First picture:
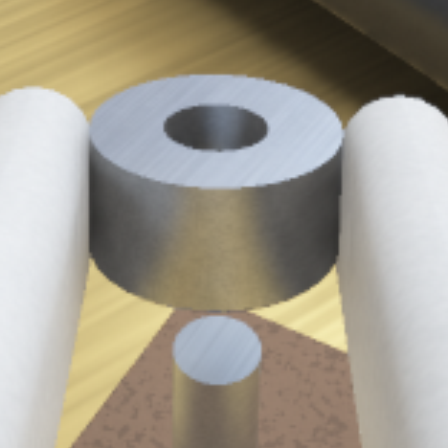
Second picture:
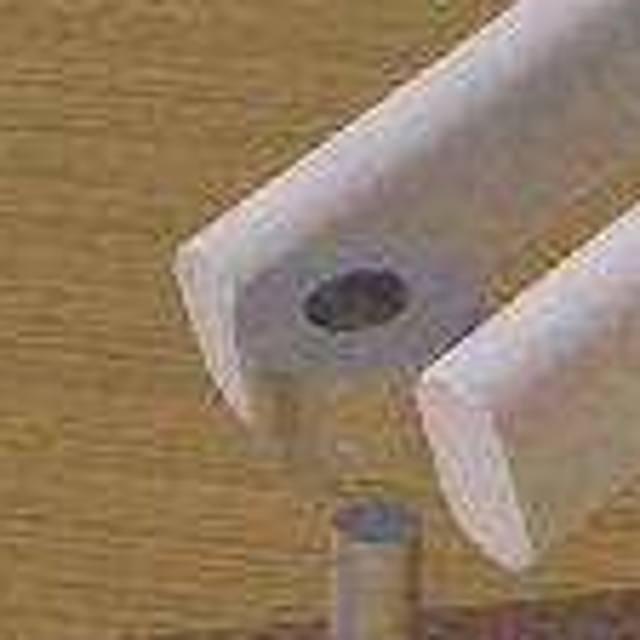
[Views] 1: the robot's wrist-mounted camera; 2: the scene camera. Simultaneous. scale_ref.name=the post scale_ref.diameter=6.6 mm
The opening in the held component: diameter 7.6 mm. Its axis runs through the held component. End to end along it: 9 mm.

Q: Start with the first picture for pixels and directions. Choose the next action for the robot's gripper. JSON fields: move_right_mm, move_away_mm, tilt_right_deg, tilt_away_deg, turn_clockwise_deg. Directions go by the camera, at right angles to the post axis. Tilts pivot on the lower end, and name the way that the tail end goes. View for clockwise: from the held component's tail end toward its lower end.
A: {"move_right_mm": 0.5, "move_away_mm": -0.6, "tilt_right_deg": 0, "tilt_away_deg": -14, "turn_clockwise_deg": 0}
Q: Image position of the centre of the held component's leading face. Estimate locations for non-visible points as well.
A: x=213, y=245
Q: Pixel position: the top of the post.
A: x=217, y=349
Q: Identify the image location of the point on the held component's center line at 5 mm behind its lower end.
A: x=214, y=182
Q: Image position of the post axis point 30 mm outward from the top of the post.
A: x=225, y=21
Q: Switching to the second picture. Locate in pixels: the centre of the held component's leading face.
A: x=378, y=407
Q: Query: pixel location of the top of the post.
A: x=377, y=522
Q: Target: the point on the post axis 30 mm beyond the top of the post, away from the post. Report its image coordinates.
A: x=389, y=139
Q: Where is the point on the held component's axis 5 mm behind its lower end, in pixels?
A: x=367, y=350
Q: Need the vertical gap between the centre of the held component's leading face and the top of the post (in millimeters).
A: 9.6
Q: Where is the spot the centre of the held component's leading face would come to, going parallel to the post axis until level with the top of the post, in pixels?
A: x=375, y=526
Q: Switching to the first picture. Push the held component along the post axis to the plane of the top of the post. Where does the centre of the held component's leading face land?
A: x=211, y=343
